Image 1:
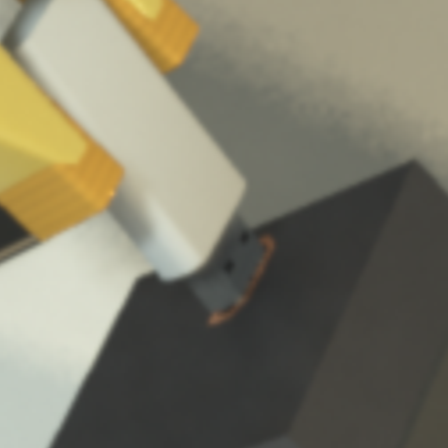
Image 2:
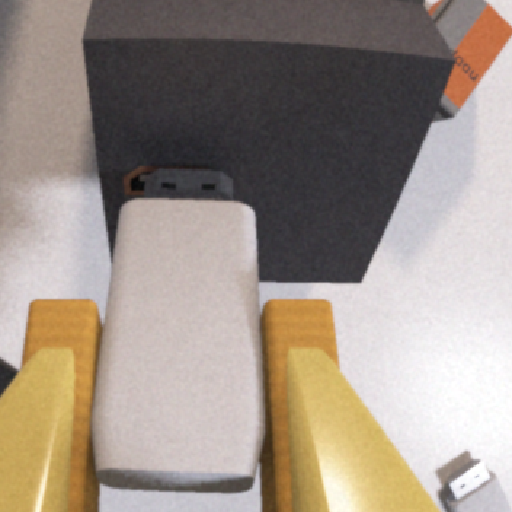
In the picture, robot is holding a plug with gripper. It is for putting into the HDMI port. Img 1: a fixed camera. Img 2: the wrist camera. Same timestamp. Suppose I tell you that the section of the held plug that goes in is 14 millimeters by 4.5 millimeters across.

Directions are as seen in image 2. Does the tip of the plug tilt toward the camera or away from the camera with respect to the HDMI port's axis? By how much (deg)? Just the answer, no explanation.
Away, 5 deg
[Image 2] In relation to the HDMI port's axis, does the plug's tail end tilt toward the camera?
Yes
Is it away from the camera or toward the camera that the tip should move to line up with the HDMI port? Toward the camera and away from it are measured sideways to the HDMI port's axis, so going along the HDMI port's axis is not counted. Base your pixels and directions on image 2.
Away
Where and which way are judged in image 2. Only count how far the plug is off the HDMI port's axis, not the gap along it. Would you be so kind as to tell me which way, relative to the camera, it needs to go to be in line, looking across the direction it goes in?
Away from the camera
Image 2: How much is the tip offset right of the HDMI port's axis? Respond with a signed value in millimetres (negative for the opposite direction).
3
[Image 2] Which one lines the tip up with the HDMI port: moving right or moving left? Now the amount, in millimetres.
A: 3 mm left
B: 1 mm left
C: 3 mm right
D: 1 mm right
A
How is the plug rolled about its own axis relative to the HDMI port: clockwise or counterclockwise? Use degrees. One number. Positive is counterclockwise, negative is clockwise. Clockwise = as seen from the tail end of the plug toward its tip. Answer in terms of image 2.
1
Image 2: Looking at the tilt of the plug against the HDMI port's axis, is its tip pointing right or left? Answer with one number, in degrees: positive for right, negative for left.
2
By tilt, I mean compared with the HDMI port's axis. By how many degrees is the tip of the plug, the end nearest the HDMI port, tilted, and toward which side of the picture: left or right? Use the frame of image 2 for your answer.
2° to the right
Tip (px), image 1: x=242, y=277
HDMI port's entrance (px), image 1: x=245, y=277
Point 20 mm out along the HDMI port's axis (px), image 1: x=152, y=183
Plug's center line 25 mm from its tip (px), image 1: x=139, y=148
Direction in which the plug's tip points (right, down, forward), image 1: [0.60, 0.69, 0.40]
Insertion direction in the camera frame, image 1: [0.68, 0.64, 0.36]
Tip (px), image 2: x=189, y=179
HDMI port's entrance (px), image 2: x=172, y=181
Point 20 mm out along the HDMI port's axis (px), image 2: x=171, y=280
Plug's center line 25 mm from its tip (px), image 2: x=183, y=302
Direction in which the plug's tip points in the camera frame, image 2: [0.04, -0.81, 0.59]
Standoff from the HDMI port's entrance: 2 mm
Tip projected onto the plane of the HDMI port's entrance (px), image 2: x=189, y=171
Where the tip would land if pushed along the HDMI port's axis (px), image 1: x=250, y=286
